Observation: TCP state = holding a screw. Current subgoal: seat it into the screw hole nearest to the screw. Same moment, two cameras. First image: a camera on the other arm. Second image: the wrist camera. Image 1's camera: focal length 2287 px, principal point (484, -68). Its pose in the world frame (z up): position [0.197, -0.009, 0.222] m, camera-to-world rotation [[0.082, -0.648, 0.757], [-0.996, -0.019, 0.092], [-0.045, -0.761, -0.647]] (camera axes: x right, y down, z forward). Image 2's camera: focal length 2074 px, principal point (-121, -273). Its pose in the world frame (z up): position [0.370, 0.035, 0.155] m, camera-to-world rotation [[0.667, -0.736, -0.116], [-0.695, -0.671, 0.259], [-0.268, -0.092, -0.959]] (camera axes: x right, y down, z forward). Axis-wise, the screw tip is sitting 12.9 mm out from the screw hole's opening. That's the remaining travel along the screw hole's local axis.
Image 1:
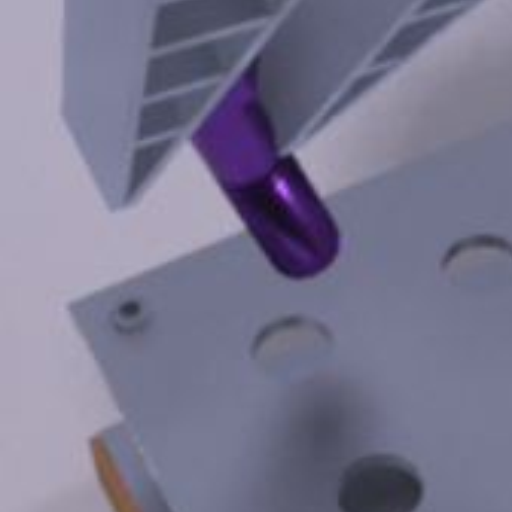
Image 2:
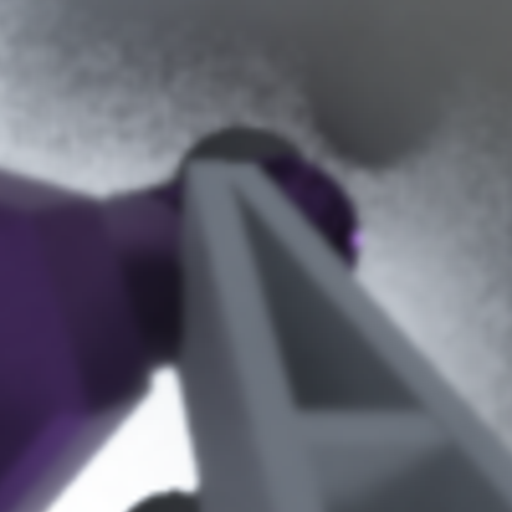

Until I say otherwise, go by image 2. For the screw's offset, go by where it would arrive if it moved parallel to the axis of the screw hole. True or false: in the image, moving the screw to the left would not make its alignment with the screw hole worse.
True
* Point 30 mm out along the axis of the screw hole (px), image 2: (177, 290)
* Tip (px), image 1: (306, 248)
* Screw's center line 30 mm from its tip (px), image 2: (11, 323)
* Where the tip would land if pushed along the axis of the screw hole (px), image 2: (308, 200)
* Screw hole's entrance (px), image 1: (292, 347)
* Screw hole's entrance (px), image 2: (245, 203)
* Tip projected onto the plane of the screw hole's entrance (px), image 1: (318, 328)
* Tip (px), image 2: (290, 231)
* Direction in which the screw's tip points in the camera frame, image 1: [0.27, 0.61, 0.75]
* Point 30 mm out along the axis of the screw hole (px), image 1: (262, 150)
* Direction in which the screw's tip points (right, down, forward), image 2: [0.53, 0.09, 0.84]

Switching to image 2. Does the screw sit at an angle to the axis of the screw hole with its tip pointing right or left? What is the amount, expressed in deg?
Right, 17°
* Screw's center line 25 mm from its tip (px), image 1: (221, 115)

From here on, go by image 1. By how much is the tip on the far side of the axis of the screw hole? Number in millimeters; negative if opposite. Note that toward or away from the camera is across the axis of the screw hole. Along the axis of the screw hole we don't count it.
2.0

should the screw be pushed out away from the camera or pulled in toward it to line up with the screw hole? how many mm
pulled in toward the camera, 2.0 mm
